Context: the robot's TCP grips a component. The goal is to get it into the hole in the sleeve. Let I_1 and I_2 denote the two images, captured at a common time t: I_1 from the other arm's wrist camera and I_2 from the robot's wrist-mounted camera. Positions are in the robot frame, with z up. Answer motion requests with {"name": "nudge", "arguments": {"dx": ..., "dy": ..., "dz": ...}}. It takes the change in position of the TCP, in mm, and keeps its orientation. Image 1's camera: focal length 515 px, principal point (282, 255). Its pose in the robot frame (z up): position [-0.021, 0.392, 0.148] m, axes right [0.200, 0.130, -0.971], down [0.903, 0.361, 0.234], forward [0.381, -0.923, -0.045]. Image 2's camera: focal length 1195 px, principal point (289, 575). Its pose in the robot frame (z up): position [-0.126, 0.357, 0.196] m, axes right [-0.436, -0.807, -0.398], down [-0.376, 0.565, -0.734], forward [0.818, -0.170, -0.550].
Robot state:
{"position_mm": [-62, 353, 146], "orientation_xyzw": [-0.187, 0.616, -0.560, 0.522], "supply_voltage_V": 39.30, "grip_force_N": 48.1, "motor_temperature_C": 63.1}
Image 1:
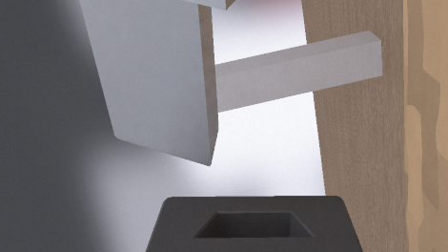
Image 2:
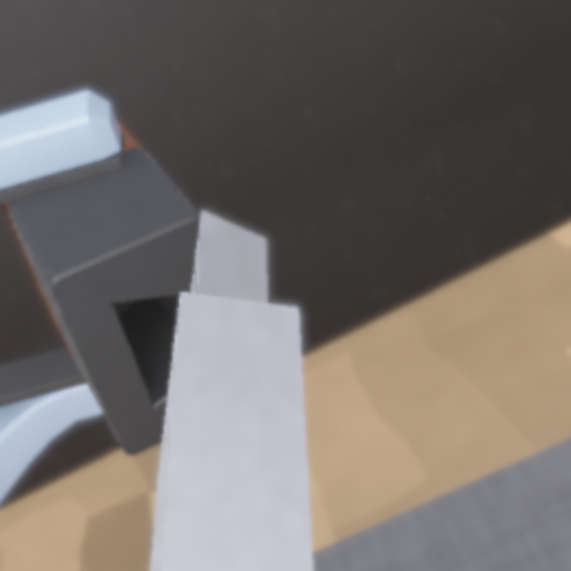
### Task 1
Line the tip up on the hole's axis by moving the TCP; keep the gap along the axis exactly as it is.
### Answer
{"name": "nudge", "arguments": {"dx": 3, "dy": 8, "dz": -9}}
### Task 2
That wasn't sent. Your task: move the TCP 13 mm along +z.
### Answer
{"name": "nudge", "arguments": {"dx": 0, "dy": 0, "dz": 13}}
